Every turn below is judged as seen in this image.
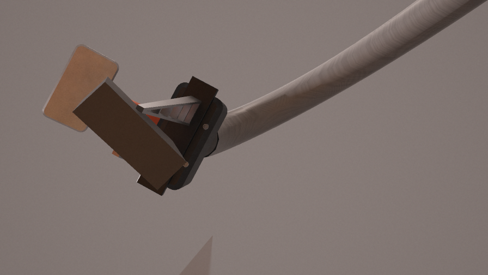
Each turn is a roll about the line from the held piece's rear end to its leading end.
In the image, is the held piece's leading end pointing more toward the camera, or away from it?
toward
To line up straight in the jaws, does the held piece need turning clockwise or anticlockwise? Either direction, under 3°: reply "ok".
anticlockwise
